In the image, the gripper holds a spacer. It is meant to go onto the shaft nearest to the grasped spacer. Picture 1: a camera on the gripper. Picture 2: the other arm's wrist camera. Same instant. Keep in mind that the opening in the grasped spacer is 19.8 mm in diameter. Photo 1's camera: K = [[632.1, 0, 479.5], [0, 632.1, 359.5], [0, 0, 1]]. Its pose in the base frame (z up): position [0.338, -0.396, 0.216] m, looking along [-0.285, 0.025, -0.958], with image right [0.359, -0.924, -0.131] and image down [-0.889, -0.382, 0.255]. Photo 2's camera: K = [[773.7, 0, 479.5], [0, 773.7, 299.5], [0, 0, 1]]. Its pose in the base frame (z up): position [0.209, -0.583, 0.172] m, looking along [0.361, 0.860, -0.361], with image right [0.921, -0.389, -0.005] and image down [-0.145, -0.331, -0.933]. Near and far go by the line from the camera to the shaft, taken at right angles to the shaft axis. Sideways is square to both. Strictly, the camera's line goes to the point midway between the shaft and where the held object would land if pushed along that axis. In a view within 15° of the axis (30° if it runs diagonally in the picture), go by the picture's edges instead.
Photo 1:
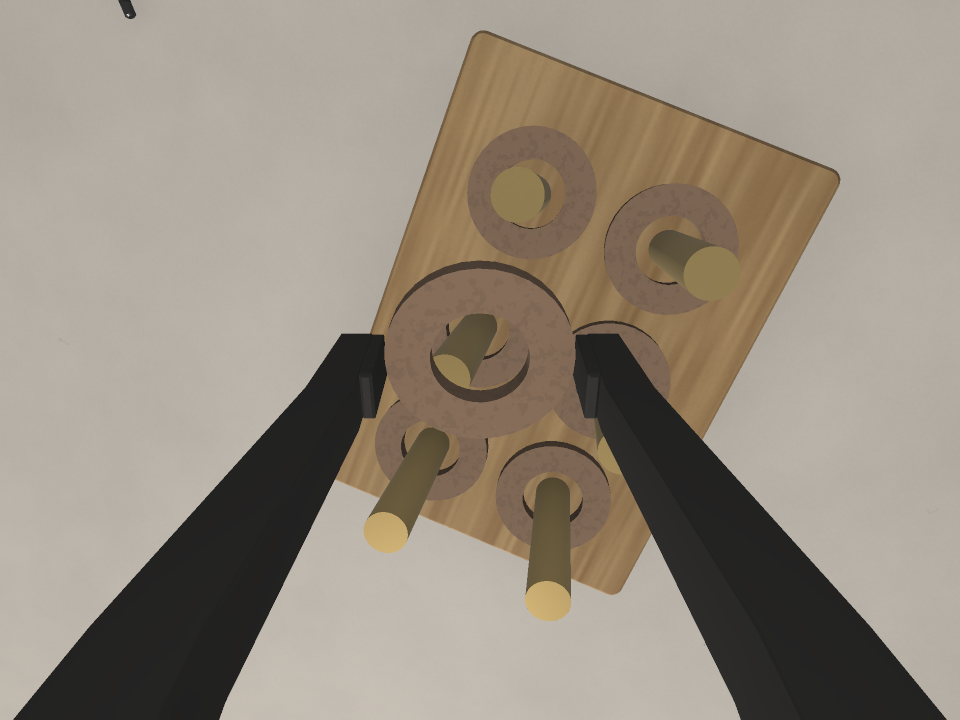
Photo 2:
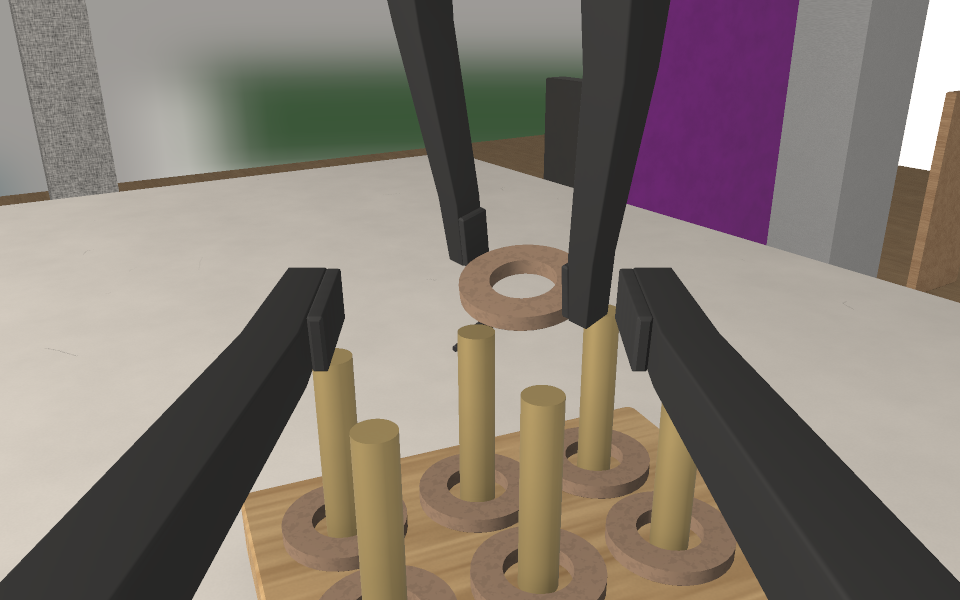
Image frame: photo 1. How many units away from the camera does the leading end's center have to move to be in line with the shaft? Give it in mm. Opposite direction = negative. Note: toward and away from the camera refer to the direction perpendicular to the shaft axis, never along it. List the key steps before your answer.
Photo 1: leading end at (480, 348), shaft at (445, 378)
Photo 2: leading end at (523, 292), shaft at (476, 331)
Let g be the gap along the axis, d the offset away from photo 1's camera, and s the offset to the right in photo 1
s ≈ 2.9 mm
In photo 1 it looks -8.9 mm out along the axis: 0.34 g + 0.94 d - 0.03 s = -8.9
In photo 2 it looks 11.4 mm out along the axis: 0.92 g - 0.09 d - 0.39 s = 11.4
Solving: g = 12.3 mm, d = -13.8 mm
Final answer: 13.8
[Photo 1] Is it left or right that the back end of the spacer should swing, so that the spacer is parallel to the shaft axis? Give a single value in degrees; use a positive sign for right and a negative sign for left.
-13
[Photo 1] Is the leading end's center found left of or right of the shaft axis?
right
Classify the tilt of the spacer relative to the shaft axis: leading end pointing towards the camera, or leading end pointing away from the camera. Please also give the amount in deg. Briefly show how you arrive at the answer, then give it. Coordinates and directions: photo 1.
Leading end at (480, 348)
10 mm back along its center line: (480, 372)
If it were straight, that would be at (473, 361)
The difference has a component of 6.3 px away from the camera
At about 5.05 px/mm, that's 6.3 / 5.05 = 1.2 mm
Its back end leans asin(1.2 / 10) = 7° that way, so its leading end points towards the camera
Final answer: towards, 7°
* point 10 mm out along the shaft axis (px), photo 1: (437, 391)
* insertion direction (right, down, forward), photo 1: [0.13, -0.25, 0.96]
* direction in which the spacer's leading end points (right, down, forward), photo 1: [0.00, -0.46, 0.89]
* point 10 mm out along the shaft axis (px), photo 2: (476, 300)
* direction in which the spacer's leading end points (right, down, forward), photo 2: [0.07, 0.81, 0.58]
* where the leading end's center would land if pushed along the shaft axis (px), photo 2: (523, 330)
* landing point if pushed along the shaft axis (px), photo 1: (487, 335)
